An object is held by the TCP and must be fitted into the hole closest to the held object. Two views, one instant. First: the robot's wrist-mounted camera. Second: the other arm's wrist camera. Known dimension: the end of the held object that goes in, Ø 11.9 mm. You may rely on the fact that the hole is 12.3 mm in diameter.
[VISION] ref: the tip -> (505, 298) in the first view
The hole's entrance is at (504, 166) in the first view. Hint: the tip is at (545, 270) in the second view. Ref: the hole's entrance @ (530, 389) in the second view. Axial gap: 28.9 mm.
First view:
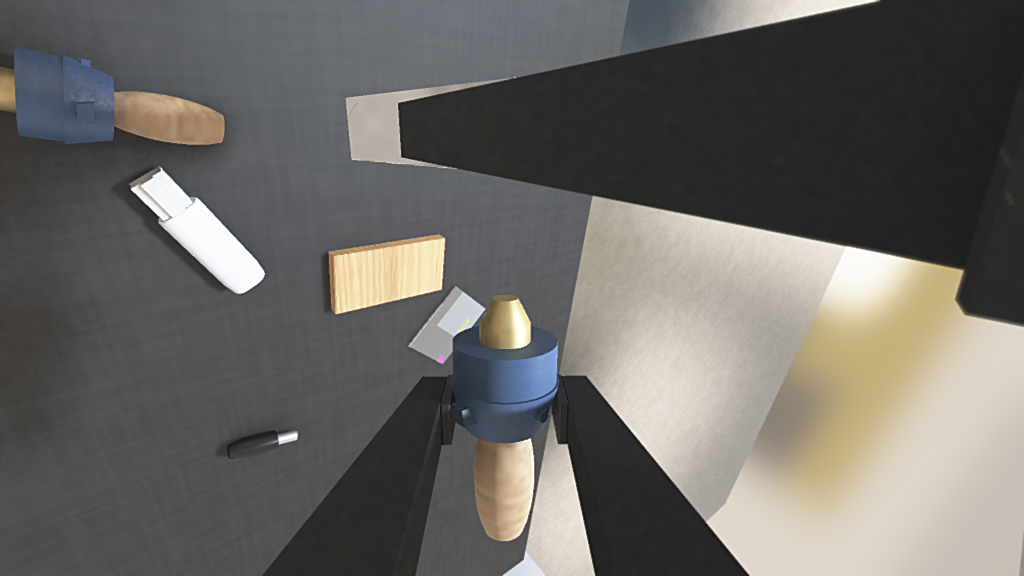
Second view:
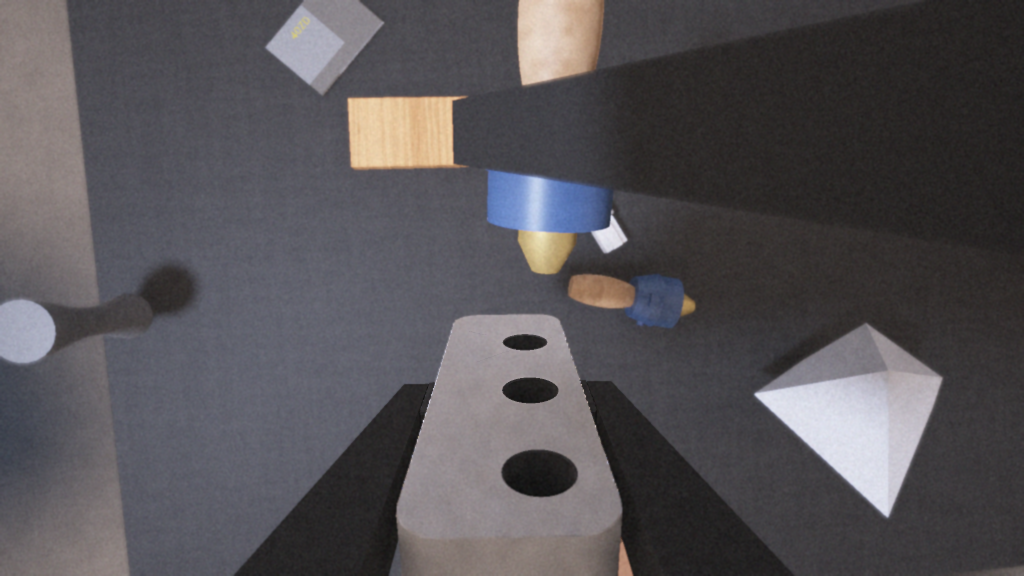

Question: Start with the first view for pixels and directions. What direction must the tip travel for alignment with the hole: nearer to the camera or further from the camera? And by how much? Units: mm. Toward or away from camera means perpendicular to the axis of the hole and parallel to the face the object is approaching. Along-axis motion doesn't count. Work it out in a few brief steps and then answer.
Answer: The first view: tip at (505, 298), hole at (504, 166)
The second view: tip at (545, 270), hole at (530, 389)
Let g be the gap along the axis, d the offset away from the first view's camera, and s the offset to the right in the first view
s ≈ 0.1 mm
In the first view it looks 29.2 mm out along the axis: 1.0 g - 0.06 d = 29.2
In the second view it looks 3.1 mm across the axis (right is positive): -0.7 d - 0.71 s = 3.1
Solving: g = 28.9 mm, d = -4.5 mm
Answer: further, 4.5 mm
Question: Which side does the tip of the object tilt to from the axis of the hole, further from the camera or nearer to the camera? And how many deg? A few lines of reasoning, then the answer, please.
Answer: Tip at (505, 298)
50 mm back along its center line: (503, 487)
If it were straight, that would be at (505, 479)
The difference has a component of 8.2 px nearer to the camera
At about 2.68 px/mm, that's 8.2 / 2.68 = 3.1 mm
Its rear end leans asin(3.1 / 50) = 4° that way, so its tip points further from the camera
Answer: further, 4°
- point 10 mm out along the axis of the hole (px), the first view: (504, 212)
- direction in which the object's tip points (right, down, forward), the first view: [0.01, -0.97, -0.24]
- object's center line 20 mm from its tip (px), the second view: (551, 171)
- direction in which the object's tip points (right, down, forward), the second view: [-0.04, 0.96, 0.29]
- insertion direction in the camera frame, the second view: [0.01, 0.97, 0.26]
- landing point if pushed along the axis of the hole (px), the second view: (544, 396)
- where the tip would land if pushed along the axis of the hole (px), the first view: (505, 168)
